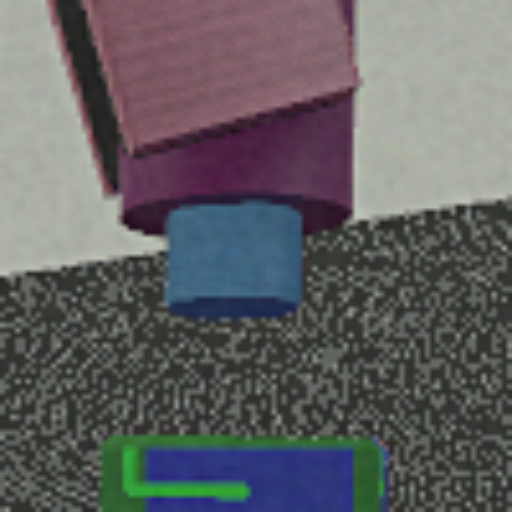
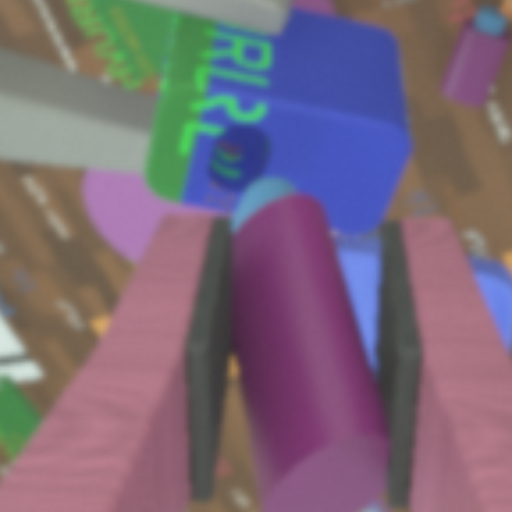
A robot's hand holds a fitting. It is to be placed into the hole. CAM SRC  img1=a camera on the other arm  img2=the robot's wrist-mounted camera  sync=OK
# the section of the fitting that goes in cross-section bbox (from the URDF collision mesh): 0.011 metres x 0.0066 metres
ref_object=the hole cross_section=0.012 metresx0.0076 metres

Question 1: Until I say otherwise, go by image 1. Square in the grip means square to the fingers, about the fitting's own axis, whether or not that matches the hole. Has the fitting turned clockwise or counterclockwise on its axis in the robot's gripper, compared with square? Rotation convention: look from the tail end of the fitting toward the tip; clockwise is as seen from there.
clockwise
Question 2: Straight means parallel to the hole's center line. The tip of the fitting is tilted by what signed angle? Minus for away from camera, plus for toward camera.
+12°
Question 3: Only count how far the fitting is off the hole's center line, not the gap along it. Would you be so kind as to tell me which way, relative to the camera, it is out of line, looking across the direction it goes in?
Away from the camera
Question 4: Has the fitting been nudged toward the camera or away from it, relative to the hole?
Away from it
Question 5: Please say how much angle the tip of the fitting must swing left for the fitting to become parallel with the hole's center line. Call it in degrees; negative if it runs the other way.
-1
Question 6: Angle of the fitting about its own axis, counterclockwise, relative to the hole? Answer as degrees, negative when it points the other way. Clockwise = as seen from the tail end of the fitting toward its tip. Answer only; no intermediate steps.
-9
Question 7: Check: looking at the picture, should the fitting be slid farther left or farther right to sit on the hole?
Farther right
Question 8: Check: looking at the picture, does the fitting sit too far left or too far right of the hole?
Too far left
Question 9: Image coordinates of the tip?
(232, 308)
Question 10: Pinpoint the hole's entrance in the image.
(246, 437)
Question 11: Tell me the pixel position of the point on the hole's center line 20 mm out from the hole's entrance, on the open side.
(247, 177)
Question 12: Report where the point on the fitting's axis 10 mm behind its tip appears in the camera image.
(235, 186)
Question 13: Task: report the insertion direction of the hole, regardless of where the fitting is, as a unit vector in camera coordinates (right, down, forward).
[-0.01, 1.00, 0.09]
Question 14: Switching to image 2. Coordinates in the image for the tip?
(263, 207)
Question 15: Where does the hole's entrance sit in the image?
(239, 159)
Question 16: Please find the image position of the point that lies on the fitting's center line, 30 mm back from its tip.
(310, 409)
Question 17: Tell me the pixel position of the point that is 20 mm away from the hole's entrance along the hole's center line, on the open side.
(230, 266)
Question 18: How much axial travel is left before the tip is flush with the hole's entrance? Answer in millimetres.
10.3 mm
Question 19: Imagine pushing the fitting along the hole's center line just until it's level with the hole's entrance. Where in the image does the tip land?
(265, 155)
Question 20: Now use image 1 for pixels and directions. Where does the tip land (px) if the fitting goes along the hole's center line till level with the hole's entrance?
(232, 437)
